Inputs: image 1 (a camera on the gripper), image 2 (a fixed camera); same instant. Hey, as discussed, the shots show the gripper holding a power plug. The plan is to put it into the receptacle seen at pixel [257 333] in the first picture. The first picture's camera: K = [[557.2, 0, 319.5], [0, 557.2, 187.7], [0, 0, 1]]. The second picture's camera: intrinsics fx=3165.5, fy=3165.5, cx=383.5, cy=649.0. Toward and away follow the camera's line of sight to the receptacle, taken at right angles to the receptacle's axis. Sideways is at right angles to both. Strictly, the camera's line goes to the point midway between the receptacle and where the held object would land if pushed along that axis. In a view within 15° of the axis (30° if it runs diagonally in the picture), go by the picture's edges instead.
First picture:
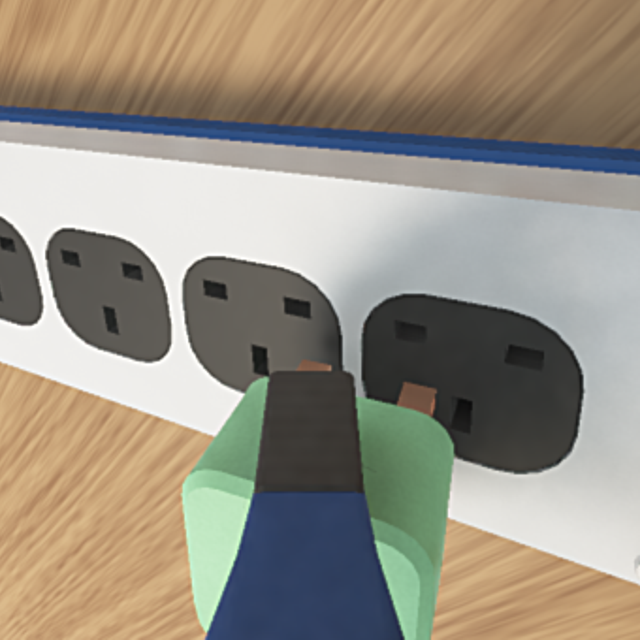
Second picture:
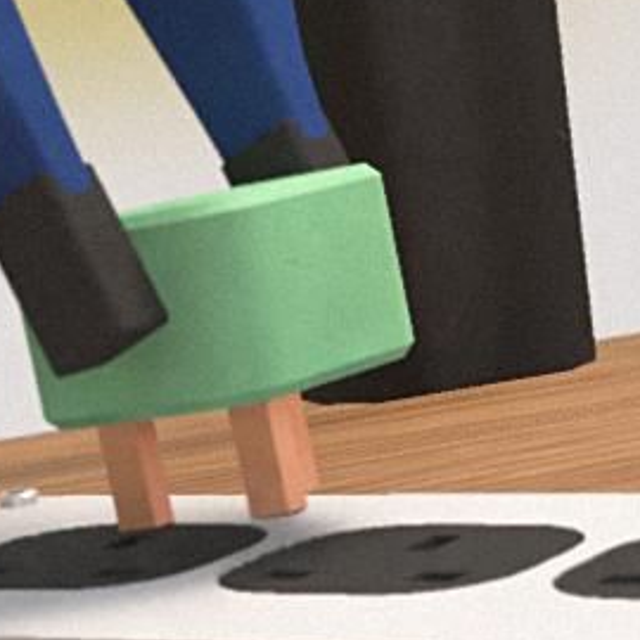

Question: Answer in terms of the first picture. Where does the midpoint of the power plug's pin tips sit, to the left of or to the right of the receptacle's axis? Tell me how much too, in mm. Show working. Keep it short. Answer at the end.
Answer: Leading end at [365, 416], receptacle at [257, 333]
Gap along the axis ≈ 4.1 mm
Pushed straight in, it lands at [372, 403]
Its miss has a component of 133.7 px to the right
Scale that way ≈ 4.45 px/mm
Offset = 133.7 / 4.45 = 30.0 mm
Answer: right, 30.0 mm
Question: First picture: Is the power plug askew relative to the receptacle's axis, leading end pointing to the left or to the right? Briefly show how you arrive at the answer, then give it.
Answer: Leading end at [365, 416]
10 mm back along its center line: [352, 450]
If it were straight, that would be at [348, 449]
The difference has a component of 4.4 px to the right
At about 5.23 px/mm, that's 4.4 / 5.23 = 0.8 mm
Its tail end leans asin(0.8 / 10) = 5° that way, so its leading end points to the left
Answer: left
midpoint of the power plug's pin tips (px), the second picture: [256, 506]
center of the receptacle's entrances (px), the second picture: [400, 557]
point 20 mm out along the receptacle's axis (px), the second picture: [381, 398]
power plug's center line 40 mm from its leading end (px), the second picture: [193, 204]
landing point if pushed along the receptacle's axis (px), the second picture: [260, 536]
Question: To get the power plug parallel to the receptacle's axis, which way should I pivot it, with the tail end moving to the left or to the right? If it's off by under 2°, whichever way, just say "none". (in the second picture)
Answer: right
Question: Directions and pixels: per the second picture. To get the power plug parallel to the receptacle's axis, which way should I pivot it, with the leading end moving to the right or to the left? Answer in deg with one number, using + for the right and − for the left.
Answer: -4
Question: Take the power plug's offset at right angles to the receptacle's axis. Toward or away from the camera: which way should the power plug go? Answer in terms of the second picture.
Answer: Toward the camera
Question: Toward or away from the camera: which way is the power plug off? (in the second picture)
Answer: Away from the camera
